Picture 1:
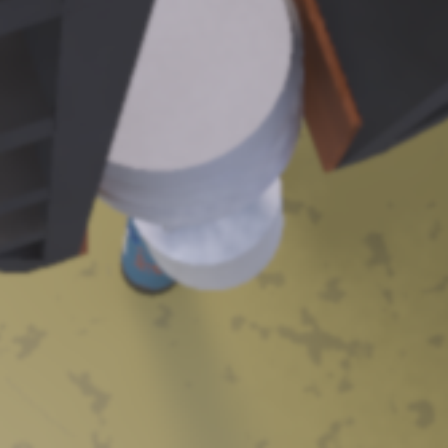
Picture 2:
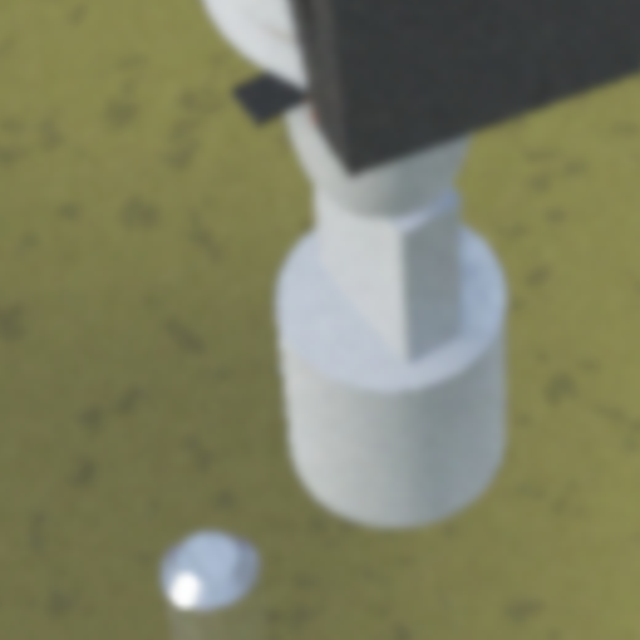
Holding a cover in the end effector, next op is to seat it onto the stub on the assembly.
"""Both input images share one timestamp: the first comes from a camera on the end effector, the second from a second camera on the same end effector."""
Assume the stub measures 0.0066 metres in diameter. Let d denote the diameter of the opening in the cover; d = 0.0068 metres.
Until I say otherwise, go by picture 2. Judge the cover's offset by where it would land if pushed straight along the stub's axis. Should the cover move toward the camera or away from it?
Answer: toward
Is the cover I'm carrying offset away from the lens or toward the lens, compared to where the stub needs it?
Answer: It's offset away from the lens.
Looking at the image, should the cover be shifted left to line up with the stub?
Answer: Yes
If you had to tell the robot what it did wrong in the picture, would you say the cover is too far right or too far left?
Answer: I'd say it's too far right.
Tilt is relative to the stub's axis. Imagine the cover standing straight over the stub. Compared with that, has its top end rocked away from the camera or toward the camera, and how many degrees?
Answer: Toward the camera, 7 degrees.
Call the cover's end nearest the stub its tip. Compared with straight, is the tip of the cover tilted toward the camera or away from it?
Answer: The tip is tilted 7° away from the camera.
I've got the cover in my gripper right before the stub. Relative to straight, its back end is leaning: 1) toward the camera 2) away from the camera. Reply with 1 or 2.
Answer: 1
